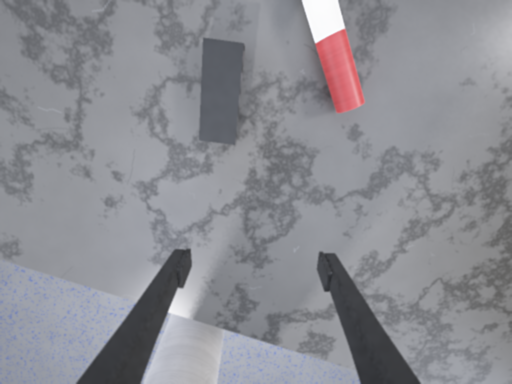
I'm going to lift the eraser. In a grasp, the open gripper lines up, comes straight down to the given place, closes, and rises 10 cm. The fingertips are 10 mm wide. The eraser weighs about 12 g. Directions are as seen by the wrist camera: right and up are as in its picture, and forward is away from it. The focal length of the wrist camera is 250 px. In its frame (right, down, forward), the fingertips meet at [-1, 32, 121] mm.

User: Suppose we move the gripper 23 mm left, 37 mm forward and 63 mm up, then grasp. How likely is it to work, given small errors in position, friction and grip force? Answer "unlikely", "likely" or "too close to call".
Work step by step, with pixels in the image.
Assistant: Open fingertips: [169, 141] and [266, 144]
Their height above the table: 7 mm
Way in: clear.
The fingers overlap it by 5 mm from their tips.
Width at the pads: 21 mm
Once gripped, the pads press on it head-on.
Weight: about 12 g
Center of mass: [221, 95], 26 mm horizontally from the middle of where it's gripped
The pads can hold that.
Answer: likely

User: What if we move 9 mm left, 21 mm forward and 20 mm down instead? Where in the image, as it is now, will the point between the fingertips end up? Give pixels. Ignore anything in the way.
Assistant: [238, 283]

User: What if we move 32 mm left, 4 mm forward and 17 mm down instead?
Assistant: [190, 290]

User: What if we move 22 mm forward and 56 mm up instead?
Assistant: [254, 150]

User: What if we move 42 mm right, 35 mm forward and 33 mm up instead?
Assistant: [323, 190]

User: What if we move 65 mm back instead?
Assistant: [253, 334]

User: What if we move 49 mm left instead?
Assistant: [153, 258]

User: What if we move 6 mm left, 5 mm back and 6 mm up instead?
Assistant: [241, 249]

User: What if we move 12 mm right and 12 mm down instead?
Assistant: [280, 284]
